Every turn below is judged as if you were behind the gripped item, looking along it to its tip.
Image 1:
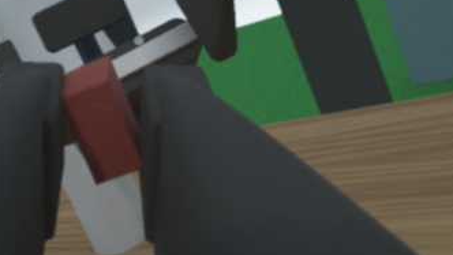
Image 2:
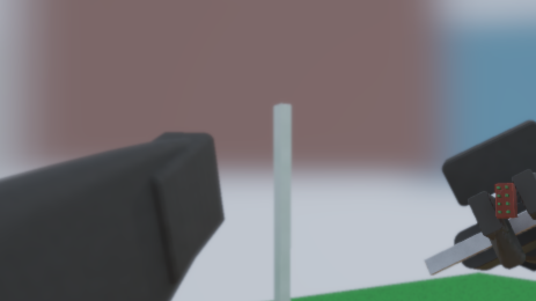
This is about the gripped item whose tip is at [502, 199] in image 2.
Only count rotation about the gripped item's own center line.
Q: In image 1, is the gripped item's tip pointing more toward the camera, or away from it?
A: away
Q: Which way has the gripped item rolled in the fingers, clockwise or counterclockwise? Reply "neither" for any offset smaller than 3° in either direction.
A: counterclockwise
